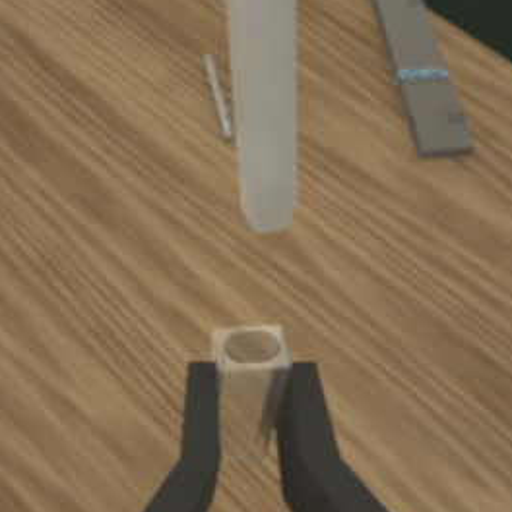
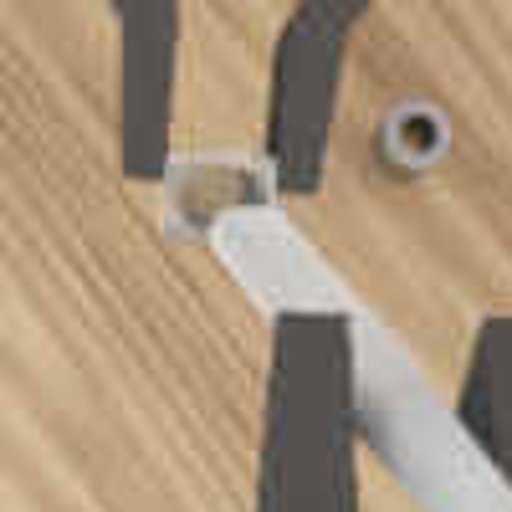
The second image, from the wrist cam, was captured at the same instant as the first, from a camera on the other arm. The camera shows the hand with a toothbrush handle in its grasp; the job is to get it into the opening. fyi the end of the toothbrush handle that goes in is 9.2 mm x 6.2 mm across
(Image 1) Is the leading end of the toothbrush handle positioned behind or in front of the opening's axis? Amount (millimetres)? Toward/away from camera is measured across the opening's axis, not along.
1.1 mm behind
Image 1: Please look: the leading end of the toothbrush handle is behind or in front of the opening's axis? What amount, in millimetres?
1.1 mm behind
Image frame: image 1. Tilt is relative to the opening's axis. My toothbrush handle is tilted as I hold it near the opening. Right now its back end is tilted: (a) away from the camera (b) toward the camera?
a
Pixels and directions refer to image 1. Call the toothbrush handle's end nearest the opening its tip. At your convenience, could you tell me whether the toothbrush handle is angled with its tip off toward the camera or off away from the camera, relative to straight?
Toward
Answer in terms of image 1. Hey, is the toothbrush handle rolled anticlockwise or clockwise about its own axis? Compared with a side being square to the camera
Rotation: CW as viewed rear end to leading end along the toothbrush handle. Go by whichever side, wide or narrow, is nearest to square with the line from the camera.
Anticlockwise
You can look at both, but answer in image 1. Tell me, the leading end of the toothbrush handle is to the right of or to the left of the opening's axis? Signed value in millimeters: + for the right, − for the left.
-0.5
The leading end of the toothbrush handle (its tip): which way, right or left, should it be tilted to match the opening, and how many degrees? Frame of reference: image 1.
Left, 10.7°
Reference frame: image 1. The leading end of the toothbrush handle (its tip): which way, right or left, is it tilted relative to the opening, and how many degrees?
Right, 10.7°
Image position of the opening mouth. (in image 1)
(251, 346)
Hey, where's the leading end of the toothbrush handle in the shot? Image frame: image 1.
(270, 226)
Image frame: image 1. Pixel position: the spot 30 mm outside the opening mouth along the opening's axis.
(272, 231)
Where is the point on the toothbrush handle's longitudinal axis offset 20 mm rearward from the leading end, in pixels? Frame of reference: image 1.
(265, 103)
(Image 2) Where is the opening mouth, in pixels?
(221, 199)
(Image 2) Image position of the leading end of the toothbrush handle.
(241, 224)
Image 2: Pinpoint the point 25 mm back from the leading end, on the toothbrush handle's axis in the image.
(293, 287)
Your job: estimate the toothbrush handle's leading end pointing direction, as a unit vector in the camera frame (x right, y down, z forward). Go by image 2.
[-0.20, -0.37, 0.91]
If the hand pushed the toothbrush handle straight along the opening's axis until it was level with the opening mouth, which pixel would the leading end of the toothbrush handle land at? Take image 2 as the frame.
(222, 208)
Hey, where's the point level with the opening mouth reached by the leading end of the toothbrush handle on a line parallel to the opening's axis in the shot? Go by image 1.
(250, 342)
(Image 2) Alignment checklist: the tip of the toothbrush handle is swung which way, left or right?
left
